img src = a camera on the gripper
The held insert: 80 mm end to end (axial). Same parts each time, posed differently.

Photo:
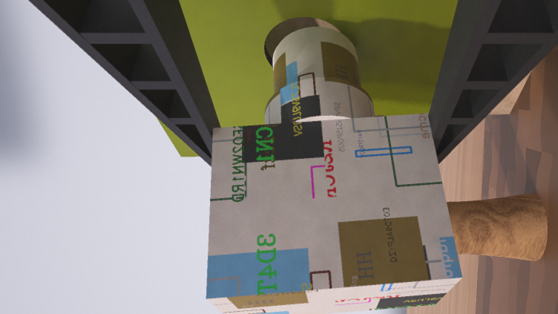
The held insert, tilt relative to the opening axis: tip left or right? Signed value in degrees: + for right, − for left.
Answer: -5
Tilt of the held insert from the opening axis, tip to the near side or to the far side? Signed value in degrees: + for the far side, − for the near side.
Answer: -2
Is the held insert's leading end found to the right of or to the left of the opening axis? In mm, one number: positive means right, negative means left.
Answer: 2.8

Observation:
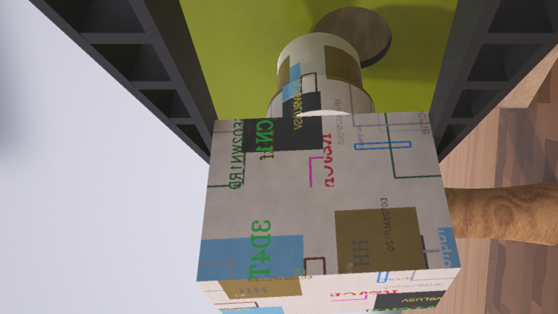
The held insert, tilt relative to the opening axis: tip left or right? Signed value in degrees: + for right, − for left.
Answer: -3
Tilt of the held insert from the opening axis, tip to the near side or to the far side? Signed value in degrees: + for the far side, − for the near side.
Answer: 3
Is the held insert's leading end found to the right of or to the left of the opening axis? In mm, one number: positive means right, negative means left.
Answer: -11.3

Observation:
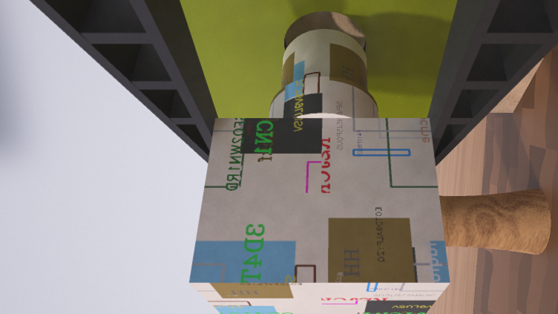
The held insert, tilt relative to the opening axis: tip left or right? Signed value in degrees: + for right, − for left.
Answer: 0
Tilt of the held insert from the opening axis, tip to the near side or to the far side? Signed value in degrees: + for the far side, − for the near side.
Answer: 0
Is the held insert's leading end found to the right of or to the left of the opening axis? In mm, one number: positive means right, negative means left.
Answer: 0.0

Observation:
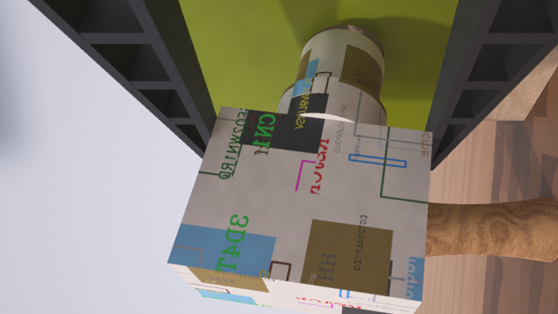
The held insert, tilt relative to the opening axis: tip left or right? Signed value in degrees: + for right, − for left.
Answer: 9
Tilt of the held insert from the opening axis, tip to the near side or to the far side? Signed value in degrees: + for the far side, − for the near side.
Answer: 0
